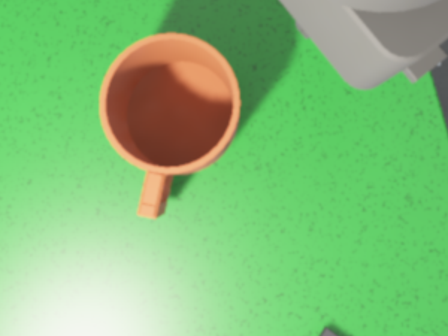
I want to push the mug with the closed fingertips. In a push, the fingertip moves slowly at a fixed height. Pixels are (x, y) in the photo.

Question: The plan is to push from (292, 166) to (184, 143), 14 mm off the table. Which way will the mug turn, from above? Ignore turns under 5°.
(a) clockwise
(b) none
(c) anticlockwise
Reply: a
